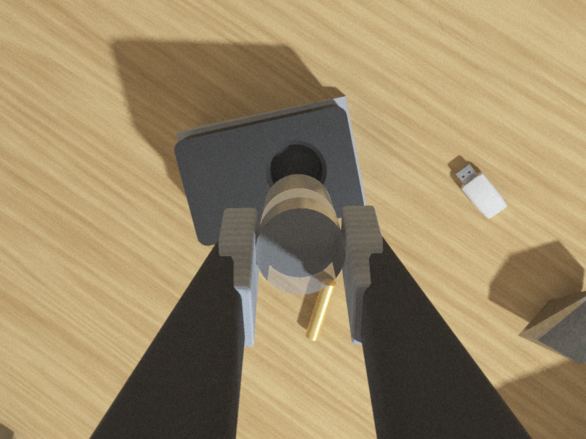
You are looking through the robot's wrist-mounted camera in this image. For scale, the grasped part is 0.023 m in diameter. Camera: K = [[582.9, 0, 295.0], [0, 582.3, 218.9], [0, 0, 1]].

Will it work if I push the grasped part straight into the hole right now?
Yes. It's lined up and straight, so slide it straight in.
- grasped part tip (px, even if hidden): (298, 206)
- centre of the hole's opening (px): (296, 171)
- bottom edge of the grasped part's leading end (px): (298, 235)
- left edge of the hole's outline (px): (269, 171)
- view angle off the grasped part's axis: 12.5 degrees
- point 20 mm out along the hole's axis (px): (296, 178)
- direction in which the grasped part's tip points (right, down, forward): [-0.01, -0.24, 0.97]

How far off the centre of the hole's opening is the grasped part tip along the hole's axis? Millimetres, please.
Can't tell exactly from nearly end-on: about 55 to 84 mm. A side view would settle it.
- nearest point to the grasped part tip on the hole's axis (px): (298, 207)
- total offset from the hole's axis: 0 mm
